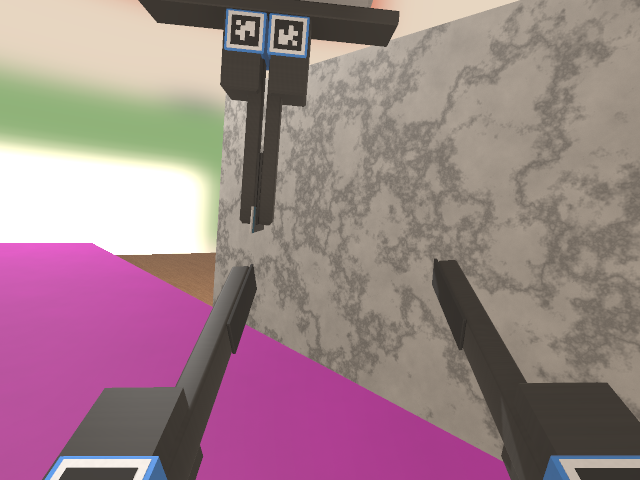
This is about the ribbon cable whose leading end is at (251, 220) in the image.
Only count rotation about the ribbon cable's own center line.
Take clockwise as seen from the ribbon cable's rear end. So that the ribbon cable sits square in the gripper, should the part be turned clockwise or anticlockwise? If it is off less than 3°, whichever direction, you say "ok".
ok
